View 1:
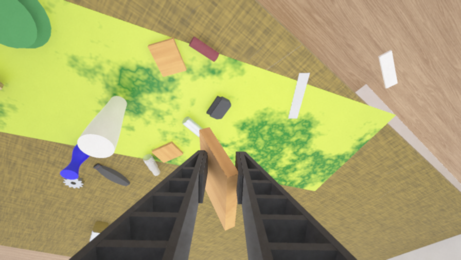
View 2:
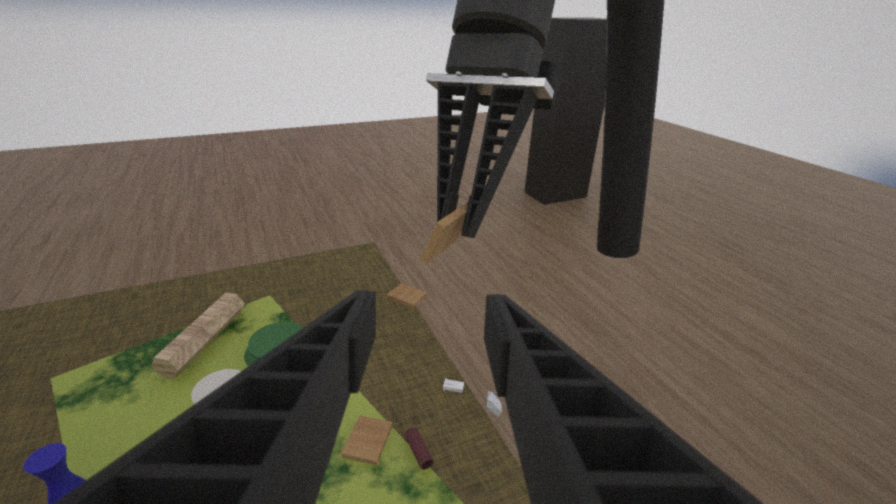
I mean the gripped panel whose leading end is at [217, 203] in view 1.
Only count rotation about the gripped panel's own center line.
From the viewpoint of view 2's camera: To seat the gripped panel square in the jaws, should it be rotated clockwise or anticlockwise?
anticlockwise
